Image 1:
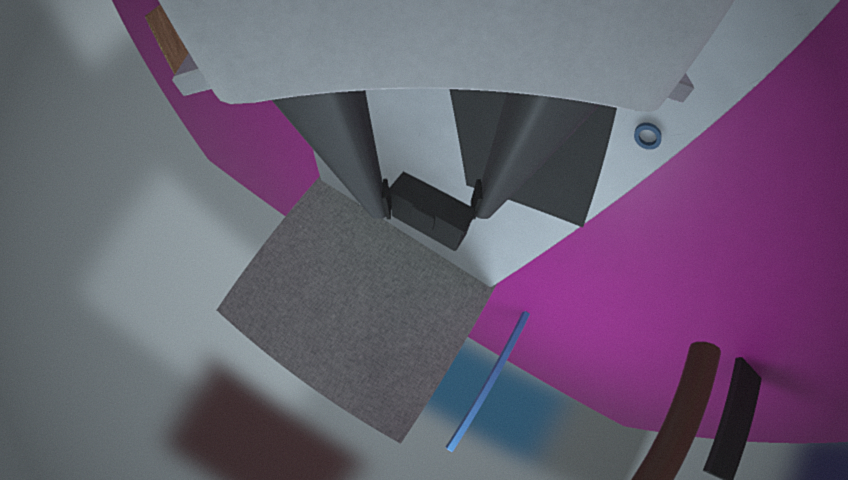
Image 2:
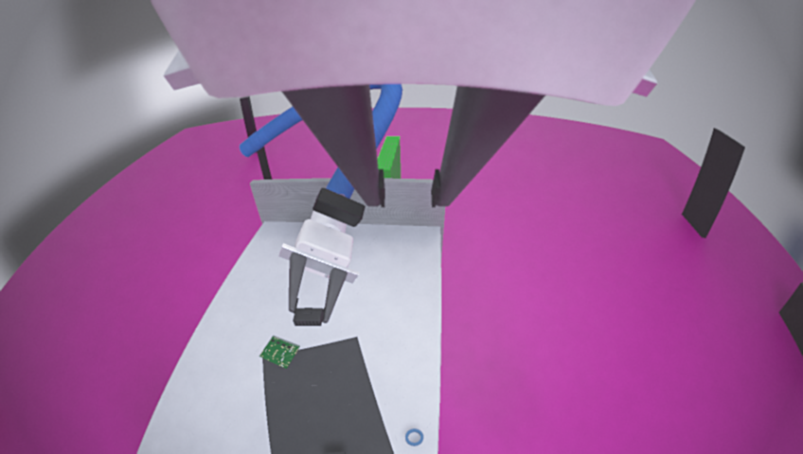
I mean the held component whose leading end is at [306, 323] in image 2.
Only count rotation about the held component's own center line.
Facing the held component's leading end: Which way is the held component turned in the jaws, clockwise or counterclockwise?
counterclockwise
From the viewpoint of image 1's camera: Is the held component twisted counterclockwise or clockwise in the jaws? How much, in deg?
clockwise, 31 degrees
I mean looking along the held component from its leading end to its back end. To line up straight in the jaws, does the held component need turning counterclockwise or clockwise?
clockwise
